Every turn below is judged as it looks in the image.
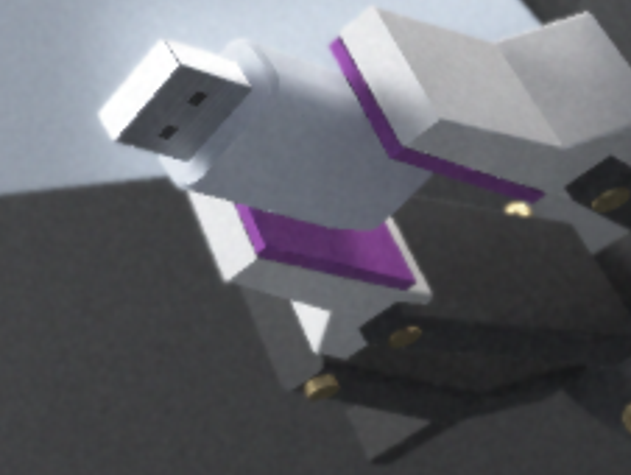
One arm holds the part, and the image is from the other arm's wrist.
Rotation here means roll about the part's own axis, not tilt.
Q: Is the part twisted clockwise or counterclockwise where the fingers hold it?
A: Counterclockwise
